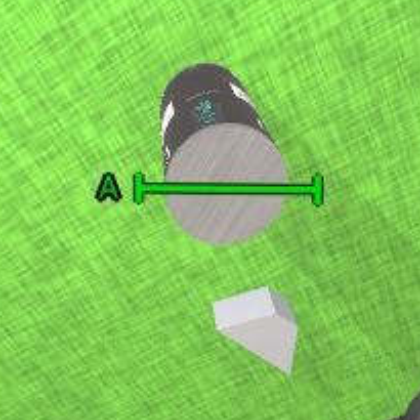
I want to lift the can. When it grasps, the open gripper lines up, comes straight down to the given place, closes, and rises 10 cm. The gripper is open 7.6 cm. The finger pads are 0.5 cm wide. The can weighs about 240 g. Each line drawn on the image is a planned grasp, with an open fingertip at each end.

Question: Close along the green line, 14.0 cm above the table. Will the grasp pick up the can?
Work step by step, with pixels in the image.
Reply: Open fingertips: (138, 188) and (317, 189)
Way in: clear.
Between the pads: nothing. They close 0.6 cm short of it.
Answer: No
